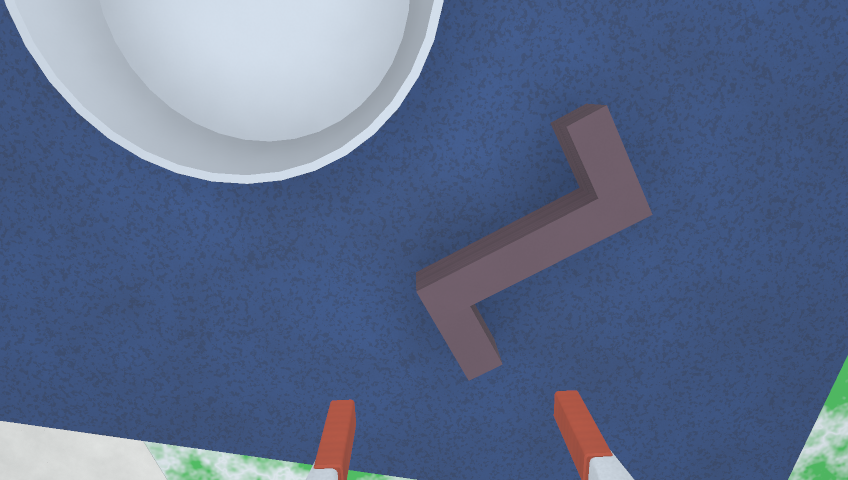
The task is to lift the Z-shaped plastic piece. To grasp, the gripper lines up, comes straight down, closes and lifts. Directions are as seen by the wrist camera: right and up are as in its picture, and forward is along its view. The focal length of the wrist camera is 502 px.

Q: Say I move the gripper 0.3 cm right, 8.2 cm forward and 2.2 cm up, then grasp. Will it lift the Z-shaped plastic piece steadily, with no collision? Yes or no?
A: Yes

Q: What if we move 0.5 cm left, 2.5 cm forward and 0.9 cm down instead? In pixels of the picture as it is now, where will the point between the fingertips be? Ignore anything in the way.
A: (437, 408)

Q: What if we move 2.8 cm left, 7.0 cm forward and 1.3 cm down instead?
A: (384, 384)

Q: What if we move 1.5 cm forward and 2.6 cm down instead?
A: (452, 468)
